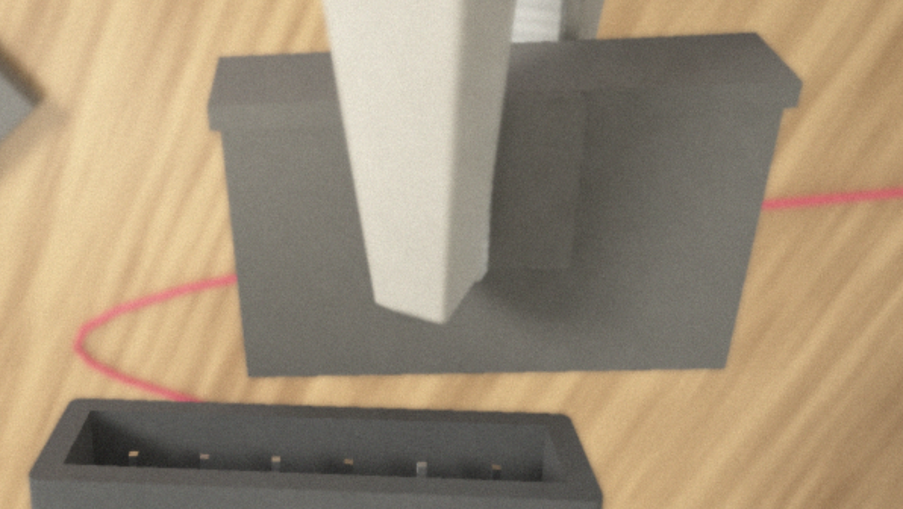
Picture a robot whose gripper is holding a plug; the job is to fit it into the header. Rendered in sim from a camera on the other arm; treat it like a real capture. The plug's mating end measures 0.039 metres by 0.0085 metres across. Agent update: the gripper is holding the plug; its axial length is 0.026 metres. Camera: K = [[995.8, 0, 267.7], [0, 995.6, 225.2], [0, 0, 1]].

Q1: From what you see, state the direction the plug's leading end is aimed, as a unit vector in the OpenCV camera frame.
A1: [0.07, 0.84, 0.53]

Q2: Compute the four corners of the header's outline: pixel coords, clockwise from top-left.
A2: (90, 410), (546, 425), (567, 483), (62, 464)

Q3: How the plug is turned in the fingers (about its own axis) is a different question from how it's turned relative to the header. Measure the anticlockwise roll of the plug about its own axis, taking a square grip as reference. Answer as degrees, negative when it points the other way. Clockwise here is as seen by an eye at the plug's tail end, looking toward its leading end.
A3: 28

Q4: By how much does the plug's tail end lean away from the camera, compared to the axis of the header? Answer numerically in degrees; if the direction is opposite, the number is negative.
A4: -15

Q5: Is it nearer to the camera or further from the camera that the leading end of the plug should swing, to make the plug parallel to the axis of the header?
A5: Nearer

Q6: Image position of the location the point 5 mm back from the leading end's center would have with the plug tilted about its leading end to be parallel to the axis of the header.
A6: (478, 289)

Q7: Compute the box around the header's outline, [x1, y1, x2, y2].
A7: [62, 410, 567, 483]

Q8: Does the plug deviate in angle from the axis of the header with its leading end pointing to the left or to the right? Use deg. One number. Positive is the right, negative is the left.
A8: 2

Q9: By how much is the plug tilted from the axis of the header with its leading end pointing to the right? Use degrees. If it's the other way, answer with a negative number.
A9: 2

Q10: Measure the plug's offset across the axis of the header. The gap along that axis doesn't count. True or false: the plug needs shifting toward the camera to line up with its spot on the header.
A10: True

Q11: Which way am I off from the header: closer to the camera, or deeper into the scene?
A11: Deeper into the scene.

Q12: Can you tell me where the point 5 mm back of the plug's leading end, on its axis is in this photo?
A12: (477, 297)

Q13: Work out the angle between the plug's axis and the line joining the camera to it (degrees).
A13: 51

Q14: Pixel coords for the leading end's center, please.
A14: (475, 343)

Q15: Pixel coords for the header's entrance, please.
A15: (312, 444)

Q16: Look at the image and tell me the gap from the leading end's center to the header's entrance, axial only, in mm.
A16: 6
